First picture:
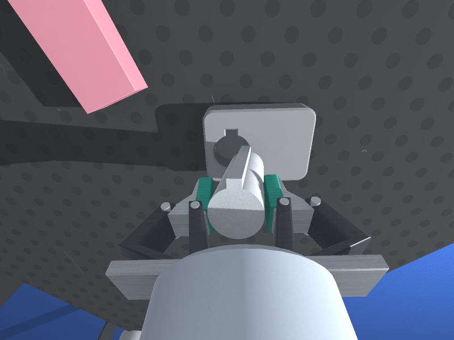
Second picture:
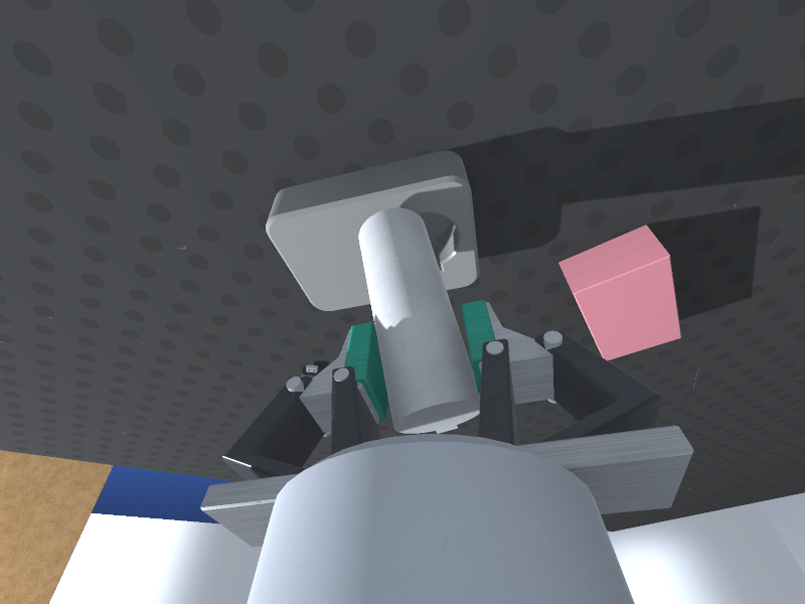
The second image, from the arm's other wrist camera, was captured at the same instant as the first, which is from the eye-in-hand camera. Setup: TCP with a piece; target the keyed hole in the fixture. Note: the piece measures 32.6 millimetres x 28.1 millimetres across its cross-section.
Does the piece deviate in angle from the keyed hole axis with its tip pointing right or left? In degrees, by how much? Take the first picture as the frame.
Right, 7°

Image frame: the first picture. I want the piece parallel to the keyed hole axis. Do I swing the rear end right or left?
Right

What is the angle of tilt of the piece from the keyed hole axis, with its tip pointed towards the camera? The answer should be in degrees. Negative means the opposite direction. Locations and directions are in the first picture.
-10

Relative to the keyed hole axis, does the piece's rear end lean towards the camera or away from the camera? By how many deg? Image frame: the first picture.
Towards, 10°

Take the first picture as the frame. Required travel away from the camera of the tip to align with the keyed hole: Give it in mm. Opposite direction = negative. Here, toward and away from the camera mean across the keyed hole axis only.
-12.4

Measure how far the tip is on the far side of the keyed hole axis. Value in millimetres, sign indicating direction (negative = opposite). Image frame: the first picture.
+12.4

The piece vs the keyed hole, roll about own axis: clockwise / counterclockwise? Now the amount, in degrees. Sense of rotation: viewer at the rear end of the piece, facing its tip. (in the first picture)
Counterclockwise, 2°

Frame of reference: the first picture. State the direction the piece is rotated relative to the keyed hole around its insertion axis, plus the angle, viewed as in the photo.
counterclockwise, 2°

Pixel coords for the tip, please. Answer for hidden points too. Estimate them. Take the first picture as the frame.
(246, 167)

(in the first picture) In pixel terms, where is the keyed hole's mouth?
(231, 152)

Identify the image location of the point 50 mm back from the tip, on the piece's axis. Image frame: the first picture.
(240, 191)

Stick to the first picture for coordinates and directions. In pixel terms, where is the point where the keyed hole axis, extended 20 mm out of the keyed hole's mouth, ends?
(231, 162)

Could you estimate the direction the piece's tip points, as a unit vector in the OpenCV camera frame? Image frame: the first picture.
[0.16, -0.31, 0.94]

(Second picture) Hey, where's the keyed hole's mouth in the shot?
(425, 242)

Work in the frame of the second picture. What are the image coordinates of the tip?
(392, 234)

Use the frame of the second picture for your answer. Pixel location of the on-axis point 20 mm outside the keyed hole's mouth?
(429, 273)

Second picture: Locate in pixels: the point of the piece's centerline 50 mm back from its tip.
(418, 338)

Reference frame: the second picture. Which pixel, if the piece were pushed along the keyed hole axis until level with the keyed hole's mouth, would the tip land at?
(392, 227)

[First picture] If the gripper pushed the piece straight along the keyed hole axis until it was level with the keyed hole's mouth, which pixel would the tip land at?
(246, 164)

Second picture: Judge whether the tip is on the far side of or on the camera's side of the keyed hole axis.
Camera's side
